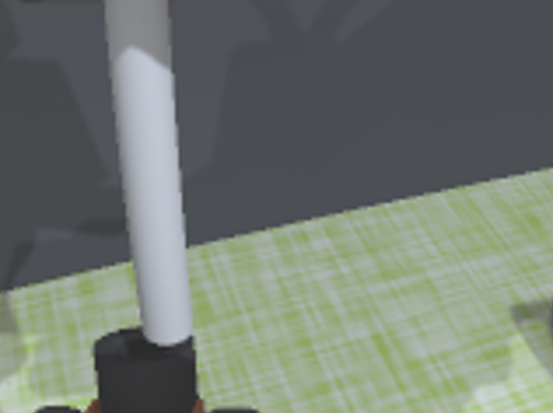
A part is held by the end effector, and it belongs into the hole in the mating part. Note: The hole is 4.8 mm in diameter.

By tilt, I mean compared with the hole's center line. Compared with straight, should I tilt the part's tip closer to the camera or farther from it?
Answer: Closer to the camera.
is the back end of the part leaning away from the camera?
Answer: no
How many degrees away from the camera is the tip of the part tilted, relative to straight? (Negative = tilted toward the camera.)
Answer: 18.2°
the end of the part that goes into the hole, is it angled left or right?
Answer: right
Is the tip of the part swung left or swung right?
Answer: It's swung right.
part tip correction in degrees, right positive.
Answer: -2.2
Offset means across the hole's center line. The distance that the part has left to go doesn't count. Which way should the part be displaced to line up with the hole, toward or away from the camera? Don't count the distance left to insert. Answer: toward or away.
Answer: away
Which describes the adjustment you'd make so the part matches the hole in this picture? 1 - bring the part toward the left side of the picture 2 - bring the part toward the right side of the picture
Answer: 1
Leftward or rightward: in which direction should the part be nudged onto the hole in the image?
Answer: Leftward
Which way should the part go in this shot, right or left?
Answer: It should go left.
